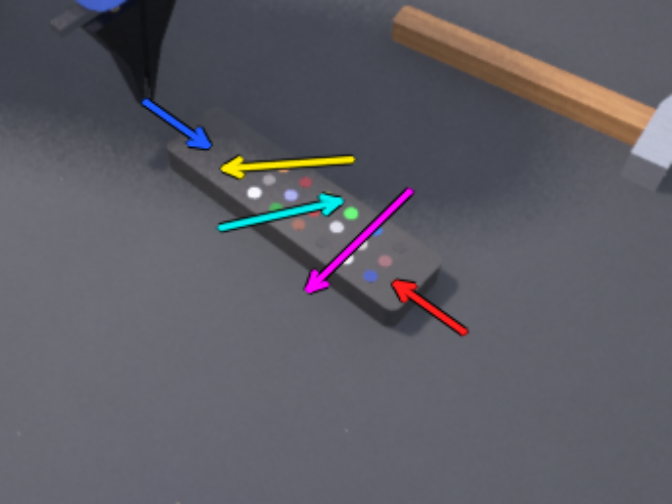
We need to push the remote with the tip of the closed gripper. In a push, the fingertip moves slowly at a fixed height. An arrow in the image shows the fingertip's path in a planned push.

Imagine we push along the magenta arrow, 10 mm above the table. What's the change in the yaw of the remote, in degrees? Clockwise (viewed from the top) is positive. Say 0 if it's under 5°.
37
